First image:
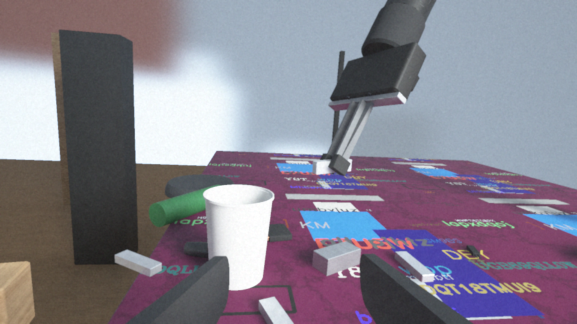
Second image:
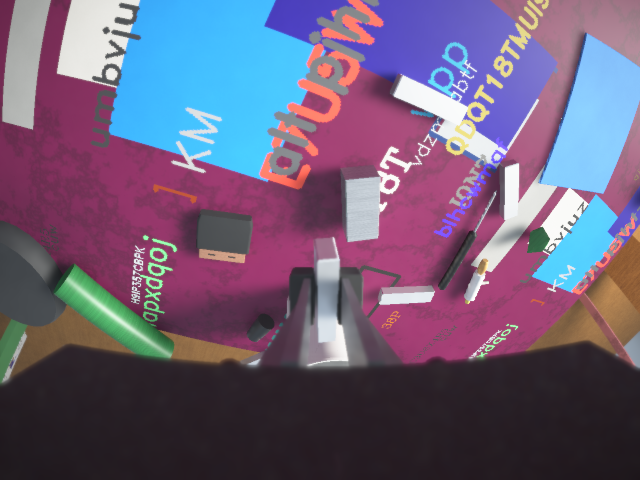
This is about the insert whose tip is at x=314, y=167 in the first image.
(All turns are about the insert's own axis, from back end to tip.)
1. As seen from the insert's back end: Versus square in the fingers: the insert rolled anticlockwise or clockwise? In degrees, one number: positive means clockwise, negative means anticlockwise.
-7
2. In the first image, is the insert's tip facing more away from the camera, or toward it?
toward
